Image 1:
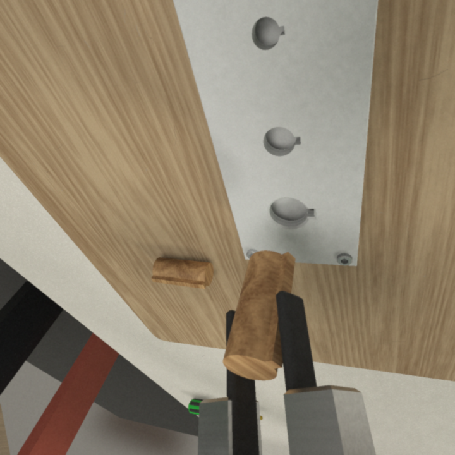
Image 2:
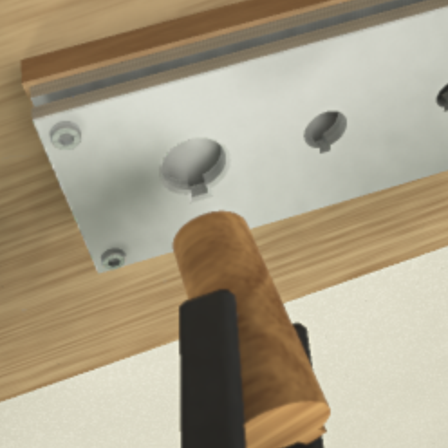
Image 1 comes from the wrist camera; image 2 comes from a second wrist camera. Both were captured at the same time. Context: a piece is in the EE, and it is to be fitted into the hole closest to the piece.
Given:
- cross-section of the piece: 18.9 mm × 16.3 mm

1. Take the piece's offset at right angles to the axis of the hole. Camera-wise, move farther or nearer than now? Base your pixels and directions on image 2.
Farther

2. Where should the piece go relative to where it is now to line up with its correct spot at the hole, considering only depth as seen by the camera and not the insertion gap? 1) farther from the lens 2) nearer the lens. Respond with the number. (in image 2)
1

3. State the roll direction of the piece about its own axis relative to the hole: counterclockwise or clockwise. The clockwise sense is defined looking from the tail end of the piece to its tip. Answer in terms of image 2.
counterclockwise

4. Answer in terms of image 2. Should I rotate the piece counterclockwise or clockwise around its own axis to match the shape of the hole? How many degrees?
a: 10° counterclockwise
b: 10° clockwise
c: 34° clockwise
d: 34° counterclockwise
c
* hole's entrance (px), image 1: (287, 214)
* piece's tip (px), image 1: (269, 264)
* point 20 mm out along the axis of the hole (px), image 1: (281, 247)
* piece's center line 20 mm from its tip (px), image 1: (260, 310)
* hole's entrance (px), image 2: (195, 167)
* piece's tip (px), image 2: (210, 238)
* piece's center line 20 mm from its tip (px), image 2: (241, 321)
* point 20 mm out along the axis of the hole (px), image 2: (218, 224)
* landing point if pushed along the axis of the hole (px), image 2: (180, 159)
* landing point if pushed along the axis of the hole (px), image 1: (279, 219)

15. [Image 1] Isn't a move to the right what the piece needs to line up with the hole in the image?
Yes

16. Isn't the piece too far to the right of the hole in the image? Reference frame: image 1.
No
